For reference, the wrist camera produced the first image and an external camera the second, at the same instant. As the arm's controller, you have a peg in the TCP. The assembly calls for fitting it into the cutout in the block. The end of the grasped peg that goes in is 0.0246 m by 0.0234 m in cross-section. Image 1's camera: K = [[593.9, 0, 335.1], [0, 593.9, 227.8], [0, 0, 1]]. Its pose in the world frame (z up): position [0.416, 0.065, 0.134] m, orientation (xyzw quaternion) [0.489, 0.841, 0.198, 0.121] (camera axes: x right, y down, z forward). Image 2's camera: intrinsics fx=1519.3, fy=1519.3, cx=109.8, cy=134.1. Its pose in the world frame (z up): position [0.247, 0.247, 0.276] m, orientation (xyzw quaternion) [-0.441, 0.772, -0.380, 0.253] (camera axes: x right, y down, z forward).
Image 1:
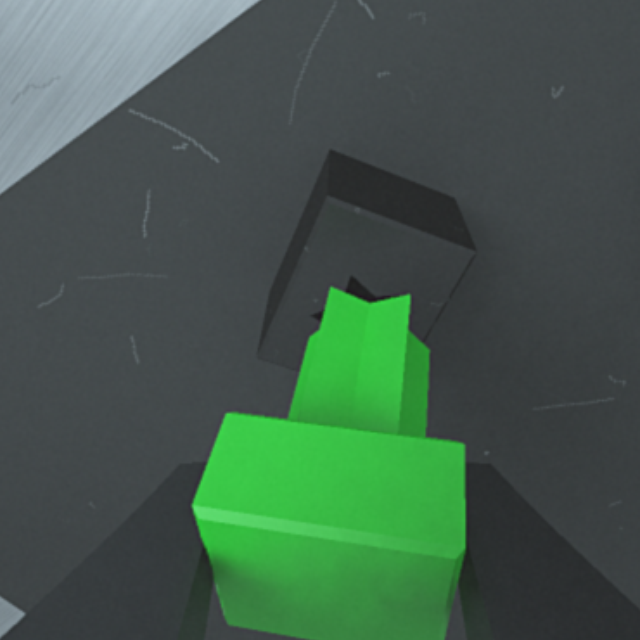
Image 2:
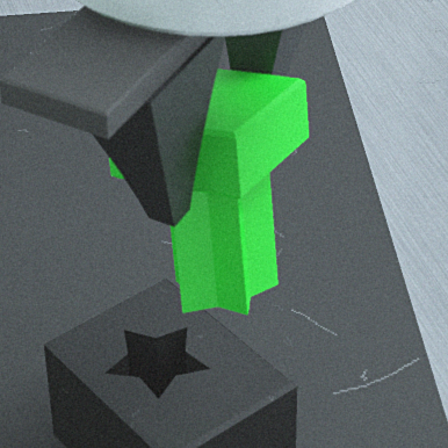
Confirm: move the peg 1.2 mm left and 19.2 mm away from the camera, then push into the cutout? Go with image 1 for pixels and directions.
Not yet. Tilt the peg's tail end 9° right and 9° towards the camera, pivoting on its leading end. Twist it 22° clockwise, as seen from its tail end. Then make that move, and guide it straight in.

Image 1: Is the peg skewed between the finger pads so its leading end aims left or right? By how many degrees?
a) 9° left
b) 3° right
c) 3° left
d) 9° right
d

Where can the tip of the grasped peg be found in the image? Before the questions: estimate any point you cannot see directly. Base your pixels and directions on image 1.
(369, 329)

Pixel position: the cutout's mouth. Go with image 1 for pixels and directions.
(363, 319)

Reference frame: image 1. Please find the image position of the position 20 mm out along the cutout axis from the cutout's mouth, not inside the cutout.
(366, 370)

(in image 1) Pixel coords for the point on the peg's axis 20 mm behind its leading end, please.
(355, 412)

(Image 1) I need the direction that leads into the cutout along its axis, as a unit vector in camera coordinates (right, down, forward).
[0.01, -0.45, 0.89]

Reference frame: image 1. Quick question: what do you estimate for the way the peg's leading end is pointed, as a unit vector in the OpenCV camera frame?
[0.16, -0.58, 0.80]

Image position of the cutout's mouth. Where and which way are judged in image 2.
(156, 359)

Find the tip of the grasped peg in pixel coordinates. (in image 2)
(223, 291)

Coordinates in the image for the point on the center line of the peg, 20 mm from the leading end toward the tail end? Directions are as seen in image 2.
(216, 215)

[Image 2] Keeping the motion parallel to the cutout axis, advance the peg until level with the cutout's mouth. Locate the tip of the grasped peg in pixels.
(224, 384)

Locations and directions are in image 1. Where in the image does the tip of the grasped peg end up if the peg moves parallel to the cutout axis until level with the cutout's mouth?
(364, 254)
